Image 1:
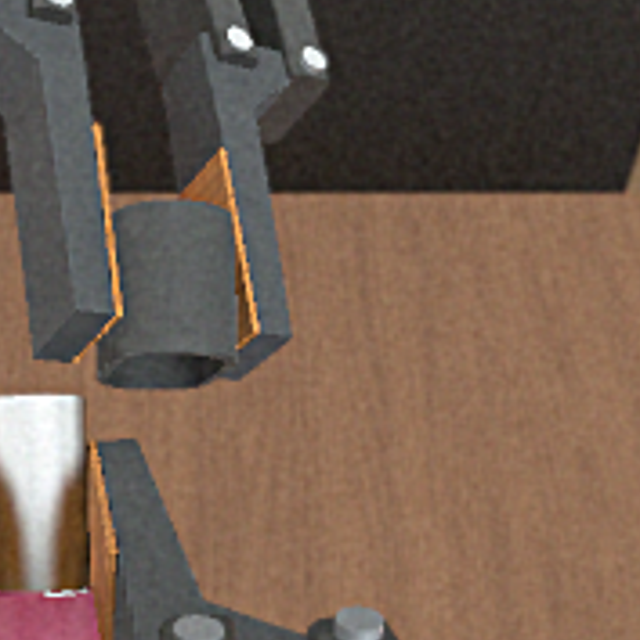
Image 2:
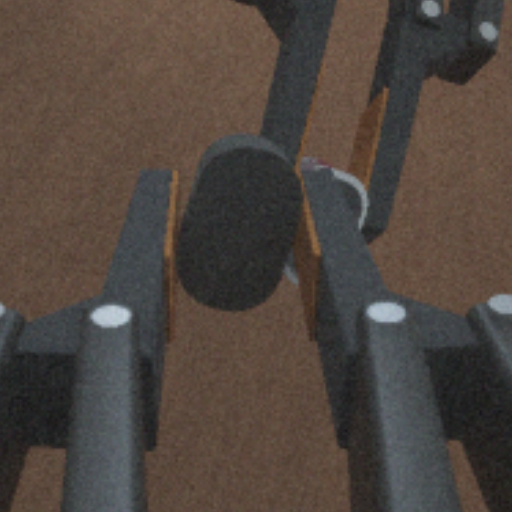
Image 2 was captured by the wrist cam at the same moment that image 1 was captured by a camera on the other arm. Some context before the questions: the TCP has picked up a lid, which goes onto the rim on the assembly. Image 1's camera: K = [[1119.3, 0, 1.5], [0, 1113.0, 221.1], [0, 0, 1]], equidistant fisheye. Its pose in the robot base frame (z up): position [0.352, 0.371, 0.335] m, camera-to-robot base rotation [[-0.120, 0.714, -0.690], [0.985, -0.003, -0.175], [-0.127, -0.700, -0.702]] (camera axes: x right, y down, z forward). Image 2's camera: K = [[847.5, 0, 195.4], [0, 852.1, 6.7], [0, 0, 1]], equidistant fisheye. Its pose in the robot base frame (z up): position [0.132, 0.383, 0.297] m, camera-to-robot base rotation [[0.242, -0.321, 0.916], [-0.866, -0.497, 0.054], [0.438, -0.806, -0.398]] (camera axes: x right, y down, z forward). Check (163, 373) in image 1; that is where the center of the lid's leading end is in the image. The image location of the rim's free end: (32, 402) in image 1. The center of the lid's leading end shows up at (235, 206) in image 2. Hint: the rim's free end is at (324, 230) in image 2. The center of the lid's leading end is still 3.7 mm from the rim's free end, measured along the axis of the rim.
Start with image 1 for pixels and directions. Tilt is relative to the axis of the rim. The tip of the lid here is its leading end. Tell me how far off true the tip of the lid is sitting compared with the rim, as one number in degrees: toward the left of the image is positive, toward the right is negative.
2°

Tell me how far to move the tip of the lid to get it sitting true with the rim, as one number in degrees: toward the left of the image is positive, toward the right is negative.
-2°

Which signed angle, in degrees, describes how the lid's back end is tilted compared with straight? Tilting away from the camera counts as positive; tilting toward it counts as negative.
+6°

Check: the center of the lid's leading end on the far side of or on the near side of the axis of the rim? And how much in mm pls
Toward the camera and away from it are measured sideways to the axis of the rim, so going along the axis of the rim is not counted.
2.4 mm to the far side

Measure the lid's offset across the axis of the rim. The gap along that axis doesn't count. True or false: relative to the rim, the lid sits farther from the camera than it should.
True

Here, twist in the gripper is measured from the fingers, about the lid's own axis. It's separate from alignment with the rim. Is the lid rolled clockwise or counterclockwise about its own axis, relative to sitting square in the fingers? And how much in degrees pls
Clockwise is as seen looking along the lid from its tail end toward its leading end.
16° clockwise

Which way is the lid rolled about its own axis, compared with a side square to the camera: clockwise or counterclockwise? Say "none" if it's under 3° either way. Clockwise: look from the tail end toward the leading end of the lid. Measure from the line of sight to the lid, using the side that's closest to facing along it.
Counterclockwise
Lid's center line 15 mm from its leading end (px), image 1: (163, 269)
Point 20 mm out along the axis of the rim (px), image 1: (29, 258)
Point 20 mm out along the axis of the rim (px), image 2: (350, 247)
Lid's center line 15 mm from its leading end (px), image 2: (238, 223)
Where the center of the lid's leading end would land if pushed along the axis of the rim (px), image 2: (233, 203)
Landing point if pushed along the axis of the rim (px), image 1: (164, 400)
